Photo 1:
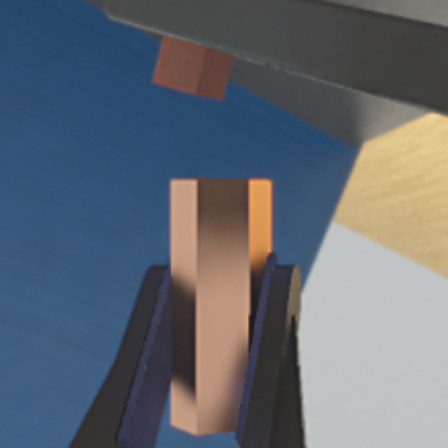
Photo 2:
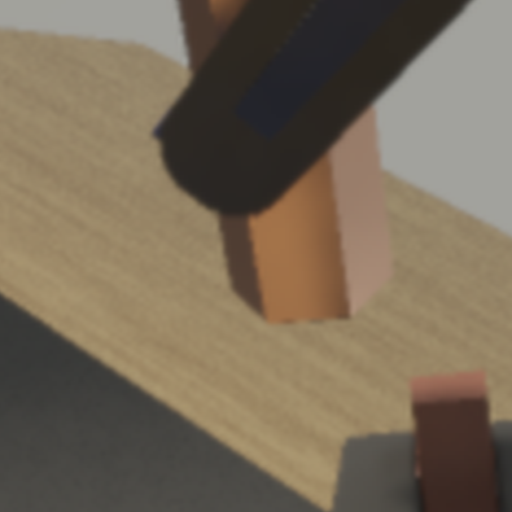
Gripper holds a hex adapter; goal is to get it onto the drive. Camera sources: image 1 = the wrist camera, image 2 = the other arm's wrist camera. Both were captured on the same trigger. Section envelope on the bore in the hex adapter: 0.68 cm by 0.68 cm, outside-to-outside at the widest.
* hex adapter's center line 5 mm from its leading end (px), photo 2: (303,229)
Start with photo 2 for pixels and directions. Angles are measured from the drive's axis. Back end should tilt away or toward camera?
away
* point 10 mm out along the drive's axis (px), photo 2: (436,270)
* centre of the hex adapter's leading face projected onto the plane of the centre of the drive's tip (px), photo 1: (240,102)
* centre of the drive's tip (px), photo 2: (448,386)
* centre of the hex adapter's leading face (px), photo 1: (221,178)
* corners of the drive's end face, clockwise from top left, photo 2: (409,377), (484,369), (488,396), (410,404)
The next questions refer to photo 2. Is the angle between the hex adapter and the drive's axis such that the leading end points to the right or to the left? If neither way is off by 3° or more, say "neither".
neither
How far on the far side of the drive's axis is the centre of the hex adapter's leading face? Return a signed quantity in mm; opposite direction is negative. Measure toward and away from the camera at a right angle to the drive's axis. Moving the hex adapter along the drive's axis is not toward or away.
-1
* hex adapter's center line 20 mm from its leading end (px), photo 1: (221,327)
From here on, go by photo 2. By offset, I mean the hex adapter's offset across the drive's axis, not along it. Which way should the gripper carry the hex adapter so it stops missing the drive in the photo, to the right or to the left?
It should carry it to the right.
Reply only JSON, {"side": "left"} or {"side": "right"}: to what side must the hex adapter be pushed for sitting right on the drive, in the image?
{"side": "right"}
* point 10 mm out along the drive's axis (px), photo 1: (168,170)
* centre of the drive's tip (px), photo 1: (187,91)
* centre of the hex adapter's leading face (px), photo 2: (312,284)
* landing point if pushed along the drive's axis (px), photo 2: (328,407)
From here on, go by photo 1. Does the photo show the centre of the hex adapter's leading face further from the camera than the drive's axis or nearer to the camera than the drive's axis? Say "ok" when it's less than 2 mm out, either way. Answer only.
further
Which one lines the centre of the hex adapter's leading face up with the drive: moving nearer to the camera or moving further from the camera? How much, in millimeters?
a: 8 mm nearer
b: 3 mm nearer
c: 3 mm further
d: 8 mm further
a
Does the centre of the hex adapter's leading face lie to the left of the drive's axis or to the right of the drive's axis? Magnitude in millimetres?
7 mm right
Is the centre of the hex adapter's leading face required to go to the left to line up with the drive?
yes
